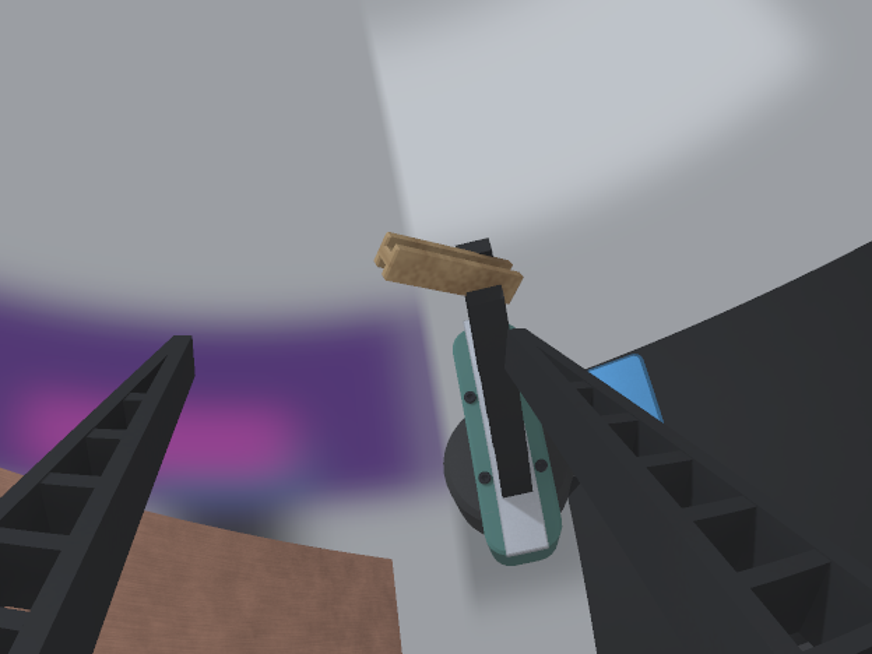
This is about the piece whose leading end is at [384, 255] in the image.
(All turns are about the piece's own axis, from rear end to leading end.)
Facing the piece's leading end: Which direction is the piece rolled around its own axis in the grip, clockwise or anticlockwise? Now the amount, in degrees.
Anticlockwise, 25.1°
